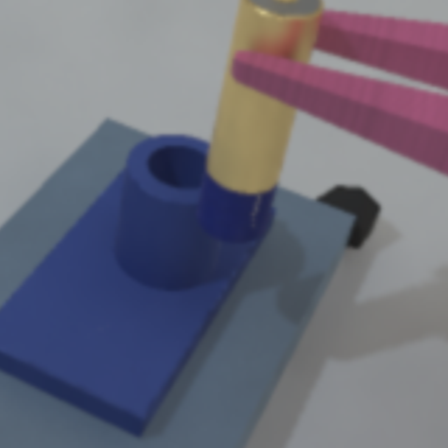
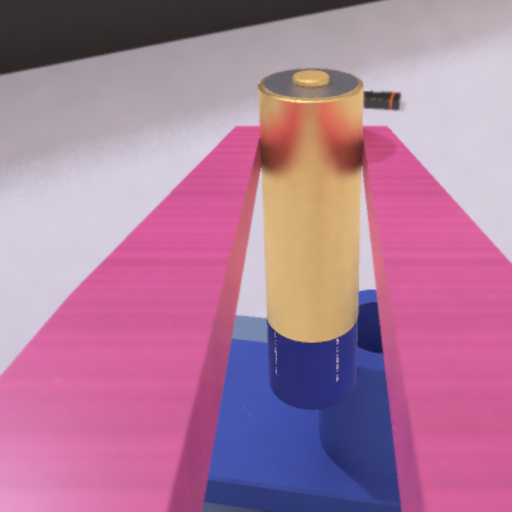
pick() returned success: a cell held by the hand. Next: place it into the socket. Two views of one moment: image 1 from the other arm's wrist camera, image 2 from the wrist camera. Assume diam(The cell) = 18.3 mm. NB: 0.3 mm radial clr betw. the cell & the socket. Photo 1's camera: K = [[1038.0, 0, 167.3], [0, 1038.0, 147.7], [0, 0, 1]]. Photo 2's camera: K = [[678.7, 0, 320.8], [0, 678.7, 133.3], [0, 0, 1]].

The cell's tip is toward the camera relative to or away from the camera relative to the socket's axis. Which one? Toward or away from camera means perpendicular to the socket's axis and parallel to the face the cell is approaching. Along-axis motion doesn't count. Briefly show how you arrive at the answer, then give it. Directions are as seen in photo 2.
Photo 2: lower end at (312, 378), socket at (382, 326)
Photo 1: lower end at (231, 220), socket at (181, 166)
Let g be the gap along the axis, d the offset away from photo 2's camera, and s the offset to the right in photo 2
s ≈ -15.2 mm
In photo 2 it looks -11.5 mm out along the axis: 0.79 g + 0.62 d + 0.04 s = -11.5
In photo 1 it looks 14.8 mm across the axis (right is positive): -0.98 d + 0.21 s = 14.8
Solving: g = 0.6 mm, d = -18.4 mm
Final answer: Toward
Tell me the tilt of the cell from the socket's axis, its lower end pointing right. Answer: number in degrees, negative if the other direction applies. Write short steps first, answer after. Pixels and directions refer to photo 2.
Lower end at (312, 378)
50 mm back along its center line: (311, 161)
If it were straight, that would be at (311, 161)
The difference has a component of 0.0 px left
At about 5.51 px/mm, that's 0.0 / 5.51 = 0.0 mm
Its rear end leans asin(0.0 / 50) = 0° that way
Final answer: 0
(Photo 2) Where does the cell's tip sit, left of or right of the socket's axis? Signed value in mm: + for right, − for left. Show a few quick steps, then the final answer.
Lower end at (312, 378), socket at (382, 326)
Gap along the axis ≈ 0.5 mm
Pushed straight in, it lands at (312, 380)
Its miss has a component of 68.7 px left
Scale that way ≈ 4.52 px/mm
Offset = 68.7 / 4.52 = 15.2 mm
Final answer: -15.2
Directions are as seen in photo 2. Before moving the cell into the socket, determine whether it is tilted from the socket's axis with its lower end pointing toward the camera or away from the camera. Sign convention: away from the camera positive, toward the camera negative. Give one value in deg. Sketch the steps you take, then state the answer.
If it were straight, the cell would be seen about 48° from end-on
It's seen about 48° from end-on
Its rear end leans 48 - 48 = 0°
Final answer: 0
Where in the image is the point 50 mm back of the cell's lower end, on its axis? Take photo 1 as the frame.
(269, 54)
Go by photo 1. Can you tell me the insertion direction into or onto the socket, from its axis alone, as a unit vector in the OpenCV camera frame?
[-0.14, 0.79, 0.60]
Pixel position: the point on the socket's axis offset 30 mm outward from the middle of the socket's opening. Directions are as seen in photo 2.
(387, 213)
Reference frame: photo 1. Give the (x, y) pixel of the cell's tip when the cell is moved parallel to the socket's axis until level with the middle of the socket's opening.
(231, 221)
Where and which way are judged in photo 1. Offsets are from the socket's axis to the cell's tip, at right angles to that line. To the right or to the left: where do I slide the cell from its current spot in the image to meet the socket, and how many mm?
To the left, 15.5 mm
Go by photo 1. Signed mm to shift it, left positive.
15.5 mm
